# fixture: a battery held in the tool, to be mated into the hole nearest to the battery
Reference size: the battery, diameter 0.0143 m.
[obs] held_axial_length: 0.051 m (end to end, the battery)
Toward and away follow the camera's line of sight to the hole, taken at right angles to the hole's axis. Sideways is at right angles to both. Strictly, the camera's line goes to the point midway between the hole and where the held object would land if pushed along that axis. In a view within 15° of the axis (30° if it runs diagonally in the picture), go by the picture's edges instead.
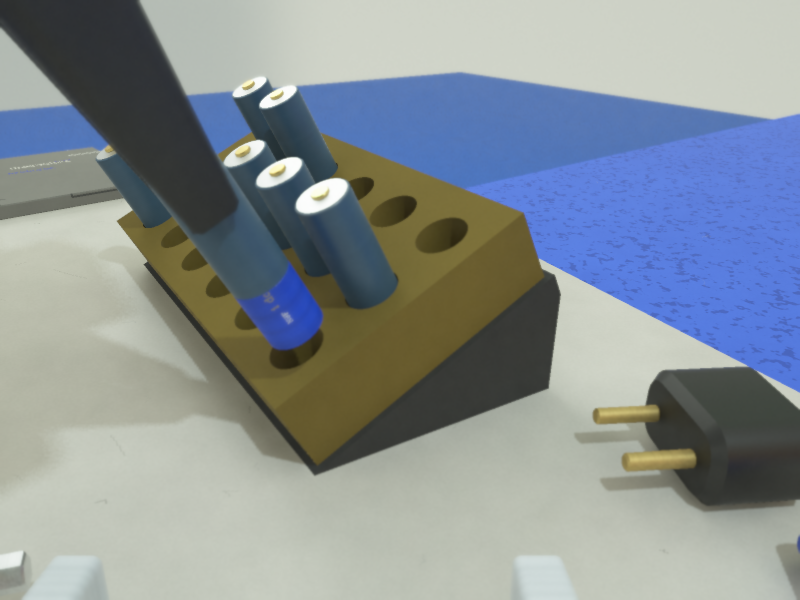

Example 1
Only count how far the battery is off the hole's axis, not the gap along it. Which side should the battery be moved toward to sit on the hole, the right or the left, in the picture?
left
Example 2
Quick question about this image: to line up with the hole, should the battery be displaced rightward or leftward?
It should be displaced leftward.
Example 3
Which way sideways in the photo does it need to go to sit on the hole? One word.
left
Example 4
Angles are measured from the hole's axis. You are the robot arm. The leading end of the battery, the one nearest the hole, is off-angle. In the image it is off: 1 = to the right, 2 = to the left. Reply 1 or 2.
1
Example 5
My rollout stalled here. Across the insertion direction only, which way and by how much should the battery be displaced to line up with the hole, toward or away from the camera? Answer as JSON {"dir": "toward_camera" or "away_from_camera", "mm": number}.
{"dir": "away_from_camera", "mm": 7.7}
